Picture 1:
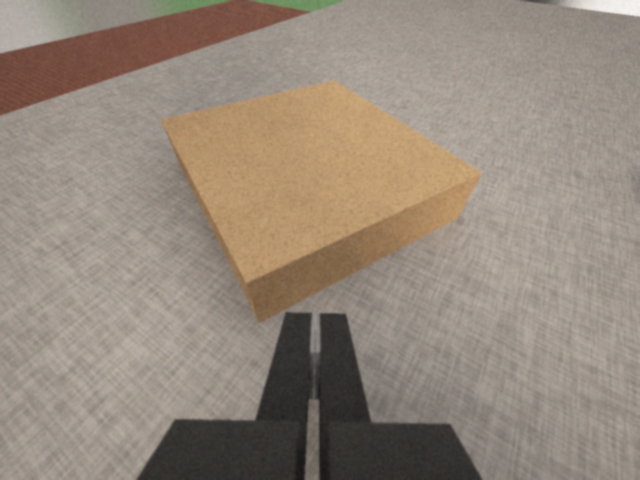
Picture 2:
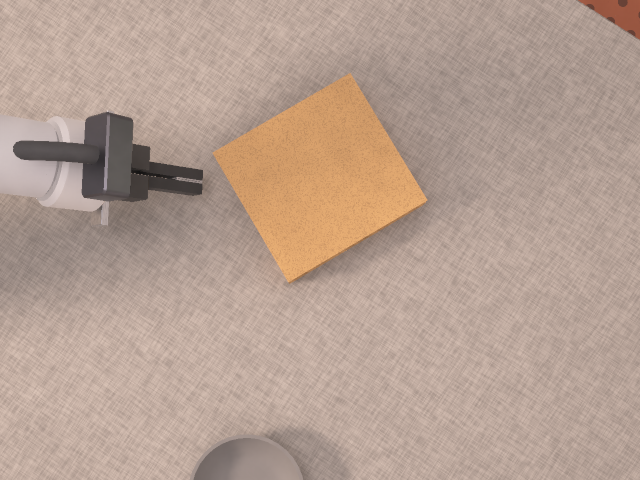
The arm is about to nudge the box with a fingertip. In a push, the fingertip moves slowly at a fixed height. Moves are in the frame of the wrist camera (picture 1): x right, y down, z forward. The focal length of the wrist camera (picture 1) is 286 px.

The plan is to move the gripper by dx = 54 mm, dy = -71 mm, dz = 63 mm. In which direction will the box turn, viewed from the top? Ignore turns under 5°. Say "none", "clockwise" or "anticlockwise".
anticlockwise

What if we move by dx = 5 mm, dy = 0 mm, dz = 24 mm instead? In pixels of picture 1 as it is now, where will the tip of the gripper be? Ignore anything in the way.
[328, 314]

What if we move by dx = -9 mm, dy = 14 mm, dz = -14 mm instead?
[283, 392]

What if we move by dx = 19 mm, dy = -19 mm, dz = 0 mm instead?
[369, 278]
